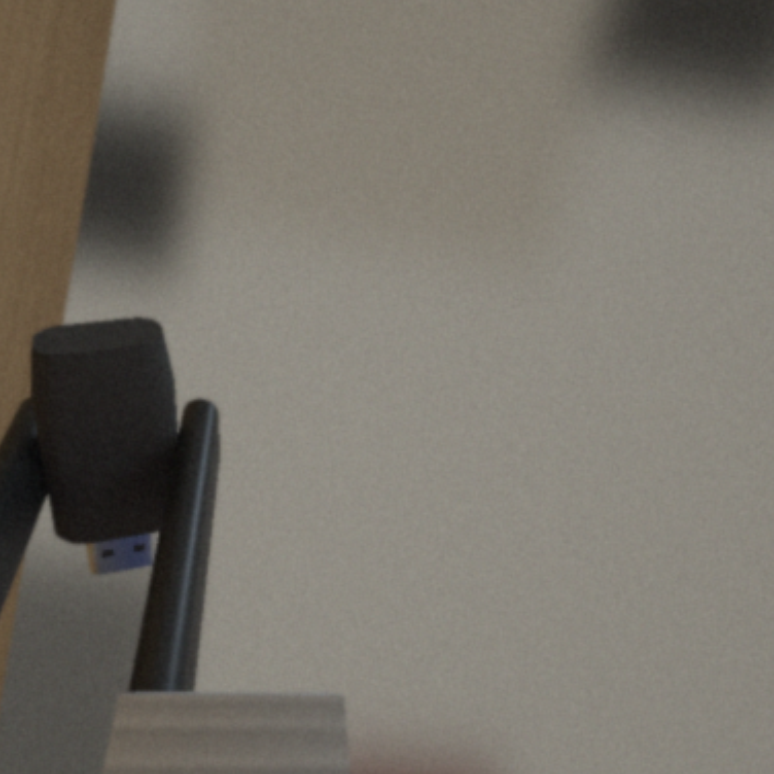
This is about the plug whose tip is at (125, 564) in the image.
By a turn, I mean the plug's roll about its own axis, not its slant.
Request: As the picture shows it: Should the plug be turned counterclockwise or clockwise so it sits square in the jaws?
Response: clockwise

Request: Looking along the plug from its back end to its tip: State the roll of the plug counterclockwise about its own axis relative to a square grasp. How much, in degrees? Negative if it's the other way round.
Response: 16

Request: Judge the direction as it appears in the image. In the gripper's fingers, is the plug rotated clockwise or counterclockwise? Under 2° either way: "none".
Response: counterclockwise
